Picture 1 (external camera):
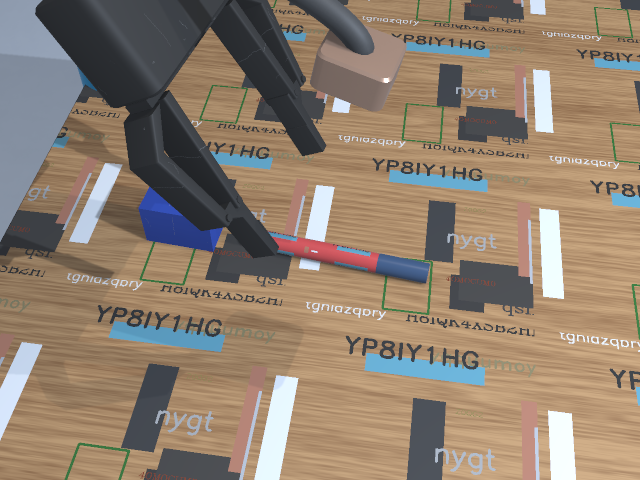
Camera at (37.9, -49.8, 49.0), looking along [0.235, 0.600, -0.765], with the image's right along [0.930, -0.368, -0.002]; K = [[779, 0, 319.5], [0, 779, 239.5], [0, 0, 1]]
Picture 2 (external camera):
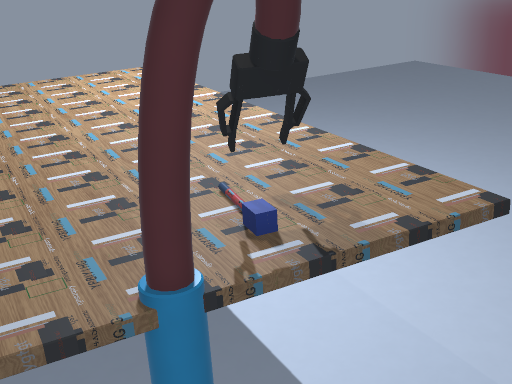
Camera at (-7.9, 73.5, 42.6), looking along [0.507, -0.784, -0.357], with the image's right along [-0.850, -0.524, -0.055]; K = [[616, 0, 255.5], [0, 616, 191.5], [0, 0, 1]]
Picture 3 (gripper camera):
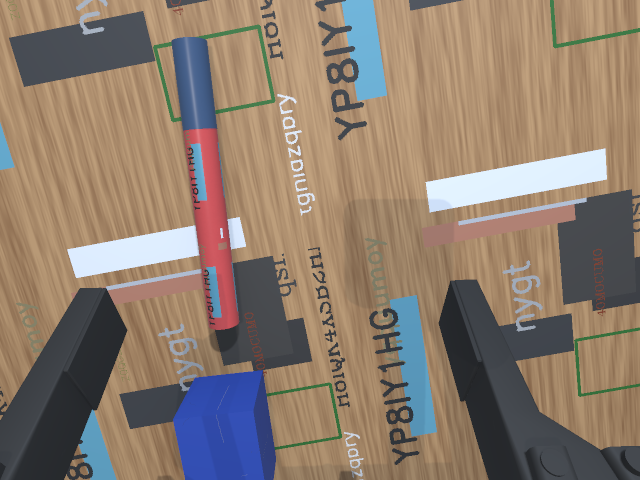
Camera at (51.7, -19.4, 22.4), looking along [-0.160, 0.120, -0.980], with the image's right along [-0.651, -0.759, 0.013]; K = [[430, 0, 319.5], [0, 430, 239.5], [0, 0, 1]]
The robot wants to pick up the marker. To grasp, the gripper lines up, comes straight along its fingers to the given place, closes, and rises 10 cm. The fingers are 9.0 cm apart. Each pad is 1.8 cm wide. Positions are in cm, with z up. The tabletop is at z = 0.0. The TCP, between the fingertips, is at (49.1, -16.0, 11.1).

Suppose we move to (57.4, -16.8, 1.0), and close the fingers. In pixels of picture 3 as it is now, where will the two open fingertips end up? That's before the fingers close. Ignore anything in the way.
(98, 97) and (289, 94)

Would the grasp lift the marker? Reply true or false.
true

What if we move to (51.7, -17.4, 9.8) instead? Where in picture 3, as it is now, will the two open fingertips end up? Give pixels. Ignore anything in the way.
(108, 199) and (416, 193)

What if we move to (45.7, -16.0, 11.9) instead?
(196, 411) and (528, 403)

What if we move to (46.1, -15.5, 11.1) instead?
(181, 396) and (492, 388)
